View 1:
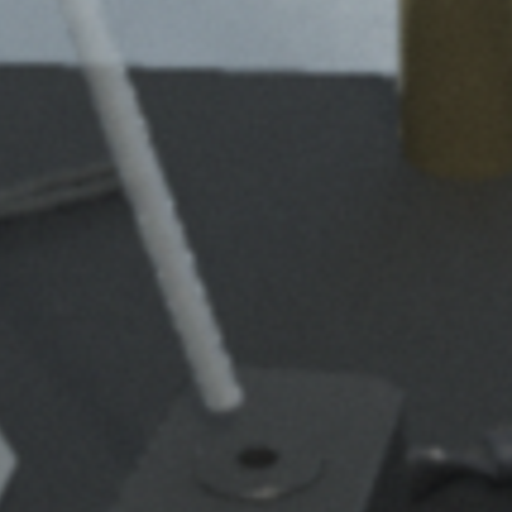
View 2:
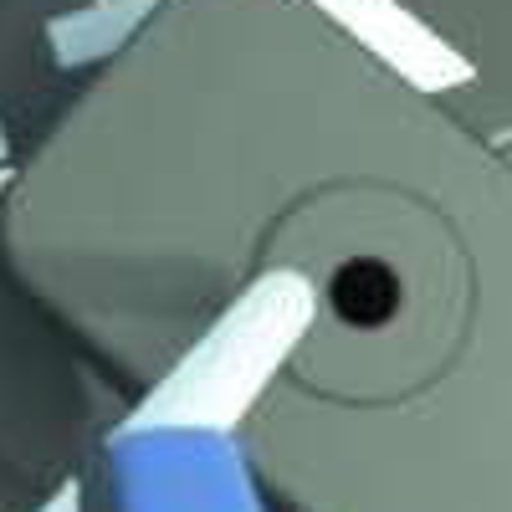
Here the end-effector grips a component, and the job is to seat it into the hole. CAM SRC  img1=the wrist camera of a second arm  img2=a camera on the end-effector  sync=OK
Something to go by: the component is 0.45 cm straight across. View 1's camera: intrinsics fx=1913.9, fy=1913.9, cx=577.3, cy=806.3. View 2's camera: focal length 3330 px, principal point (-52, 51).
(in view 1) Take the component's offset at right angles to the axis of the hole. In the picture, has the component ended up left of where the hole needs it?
Yes
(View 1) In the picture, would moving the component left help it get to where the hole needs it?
No
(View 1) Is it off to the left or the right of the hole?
left
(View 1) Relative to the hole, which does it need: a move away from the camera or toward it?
toward
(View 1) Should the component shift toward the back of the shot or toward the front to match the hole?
Toward the front
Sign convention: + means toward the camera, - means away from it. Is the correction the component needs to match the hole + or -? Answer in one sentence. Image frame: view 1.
The correction is +.
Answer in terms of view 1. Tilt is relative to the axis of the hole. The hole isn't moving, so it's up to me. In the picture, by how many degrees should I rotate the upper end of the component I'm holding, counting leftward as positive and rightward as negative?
-13°
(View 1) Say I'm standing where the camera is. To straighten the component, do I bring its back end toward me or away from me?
Toward
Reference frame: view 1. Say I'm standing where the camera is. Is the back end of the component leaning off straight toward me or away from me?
Away
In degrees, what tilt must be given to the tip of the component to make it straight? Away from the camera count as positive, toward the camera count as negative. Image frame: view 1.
+10°
